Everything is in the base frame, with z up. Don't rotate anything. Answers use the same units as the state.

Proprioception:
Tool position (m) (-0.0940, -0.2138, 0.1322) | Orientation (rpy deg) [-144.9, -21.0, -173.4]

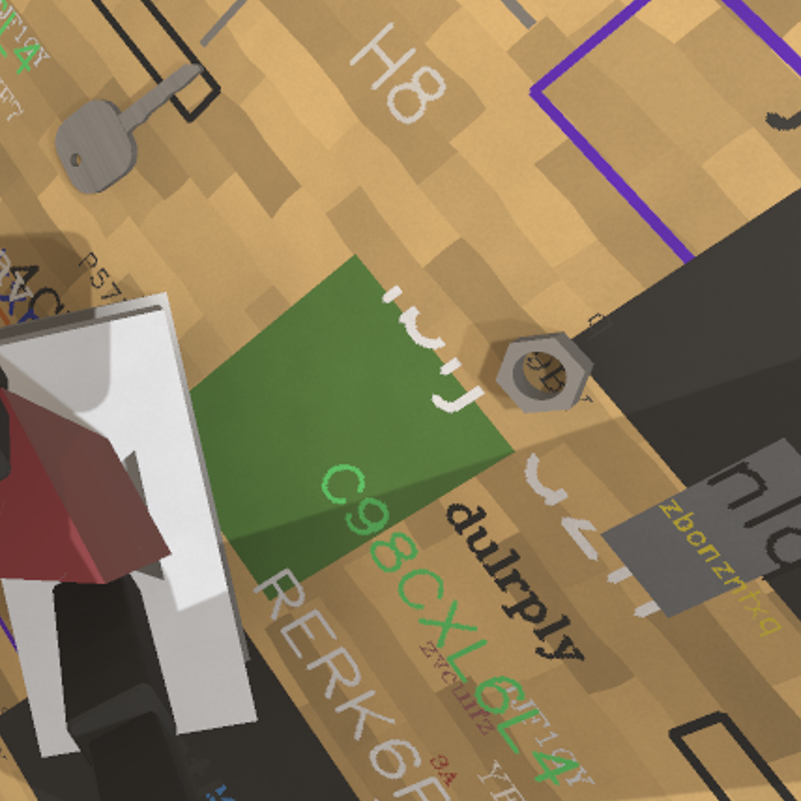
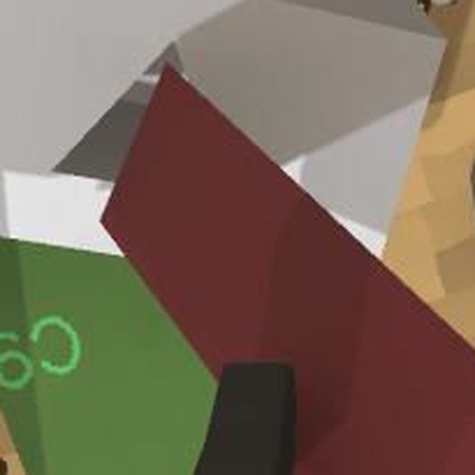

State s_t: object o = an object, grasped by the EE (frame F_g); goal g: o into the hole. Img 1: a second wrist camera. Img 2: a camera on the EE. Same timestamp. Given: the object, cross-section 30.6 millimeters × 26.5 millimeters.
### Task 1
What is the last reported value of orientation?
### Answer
[-144.9, -21.0, -173.4]
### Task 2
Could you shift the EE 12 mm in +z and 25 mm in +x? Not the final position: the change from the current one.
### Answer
(0.0250, 0.0000, 0.0120)
